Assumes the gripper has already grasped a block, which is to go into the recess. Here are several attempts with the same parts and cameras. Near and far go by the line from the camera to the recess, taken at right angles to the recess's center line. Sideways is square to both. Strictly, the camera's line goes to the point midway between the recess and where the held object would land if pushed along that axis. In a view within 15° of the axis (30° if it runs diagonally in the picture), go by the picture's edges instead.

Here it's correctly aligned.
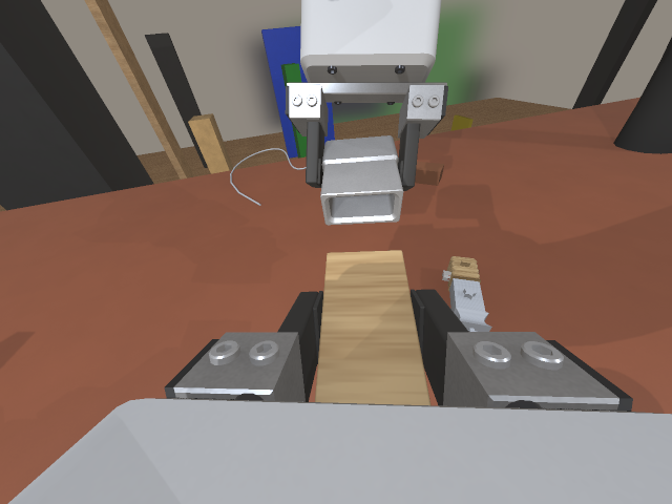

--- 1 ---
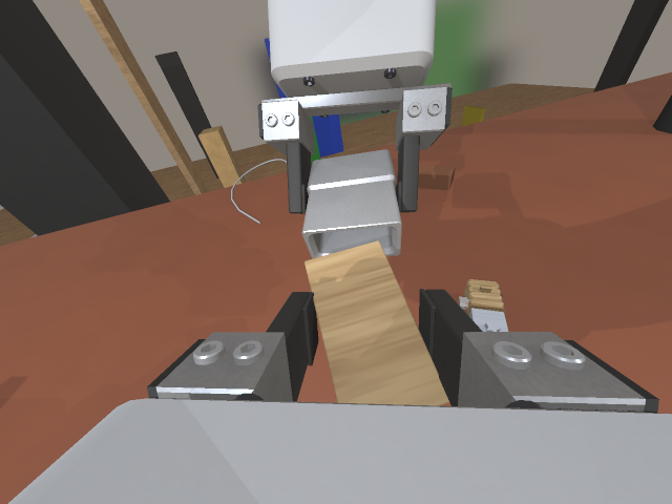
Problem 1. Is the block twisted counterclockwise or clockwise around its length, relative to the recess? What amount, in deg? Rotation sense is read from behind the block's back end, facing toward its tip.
Clockwise, 5°
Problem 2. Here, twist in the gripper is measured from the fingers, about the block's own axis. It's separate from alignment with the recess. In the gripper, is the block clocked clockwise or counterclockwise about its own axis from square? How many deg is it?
Clockwise, 2°
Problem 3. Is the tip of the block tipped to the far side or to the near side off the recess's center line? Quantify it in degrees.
Near side, 10°
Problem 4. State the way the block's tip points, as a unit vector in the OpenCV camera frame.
[-0.27, -0.83, 0.50]

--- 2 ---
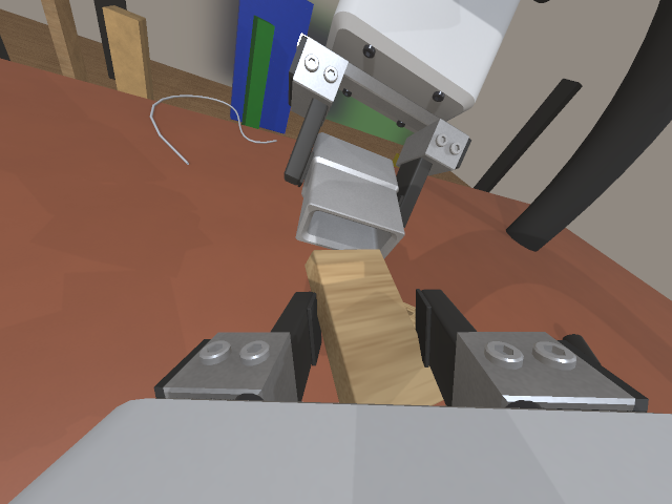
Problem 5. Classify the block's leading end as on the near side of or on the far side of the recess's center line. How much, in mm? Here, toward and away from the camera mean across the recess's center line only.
Far side, 5.8 mm
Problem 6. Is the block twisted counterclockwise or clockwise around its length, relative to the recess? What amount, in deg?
Clockwise, 2°
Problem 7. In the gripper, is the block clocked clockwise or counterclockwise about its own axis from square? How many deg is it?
Clockwise, 30°
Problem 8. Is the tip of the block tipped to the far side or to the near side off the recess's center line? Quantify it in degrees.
Near side, 11°
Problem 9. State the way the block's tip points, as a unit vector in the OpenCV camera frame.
[-0.28, -0.83, 0.48]

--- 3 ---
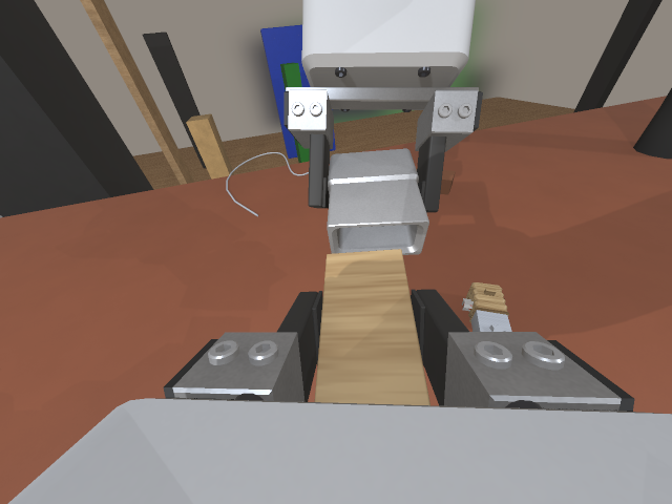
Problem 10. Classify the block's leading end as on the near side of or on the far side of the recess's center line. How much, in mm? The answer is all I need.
Far side, 4.2 mm
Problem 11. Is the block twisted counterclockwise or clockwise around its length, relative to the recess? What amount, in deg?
Counterclockwise, 3°
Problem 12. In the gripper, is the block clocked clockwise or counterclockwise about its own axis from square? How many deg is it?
Counterclockwise, 3°
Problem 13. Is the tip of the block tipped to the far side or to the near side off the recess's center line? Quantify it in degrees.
0°
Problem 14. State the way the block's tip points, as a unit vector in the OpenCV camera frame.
[0.04, -0.76, 0.64]

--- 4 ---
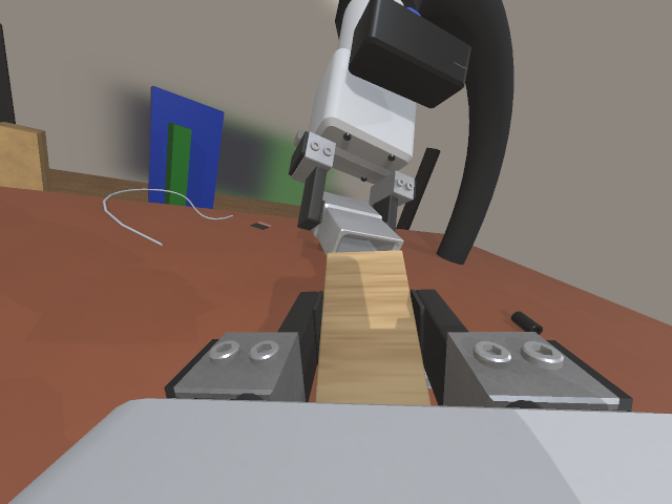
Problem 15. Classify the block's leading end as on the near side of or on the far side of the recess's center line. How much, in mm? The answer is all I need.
Near side, 18.5 mm
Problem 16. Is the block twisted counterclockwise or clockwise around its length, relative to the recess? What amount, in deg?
Counterclockwise, 28°
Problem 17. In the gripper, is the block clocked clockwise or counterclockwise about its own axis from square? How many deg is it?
0°
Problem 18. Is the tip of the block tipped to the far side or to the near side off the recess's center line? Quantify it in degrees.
Near side, 3°
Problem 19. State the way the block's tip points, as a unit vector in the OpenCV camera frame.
[0.04, -0.76, 0.64]

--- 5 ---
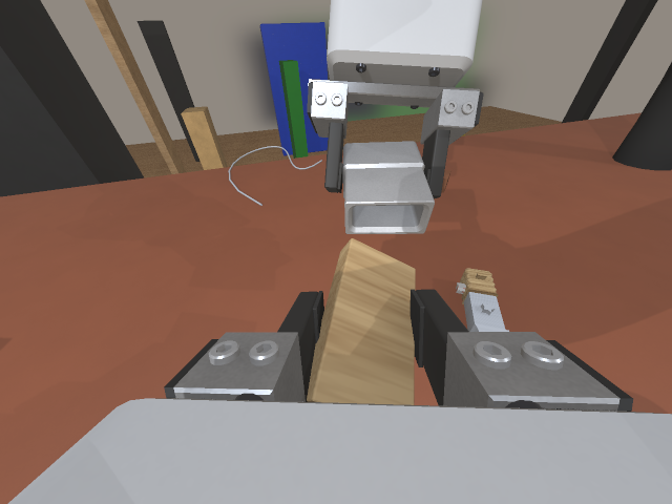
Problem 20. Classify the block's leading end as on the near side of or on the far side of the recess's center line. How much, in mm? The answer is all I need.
Far side, 0.5 mm
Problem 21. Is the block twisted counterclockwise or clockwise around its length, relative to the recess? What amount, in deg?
Clockwise, 27°
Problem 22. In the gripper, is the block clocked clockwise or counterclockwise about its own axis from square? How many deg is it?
Clockwise, 30°
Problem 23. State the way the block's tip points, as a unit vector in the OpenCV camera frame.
[0.22, -0.75, 0.62]
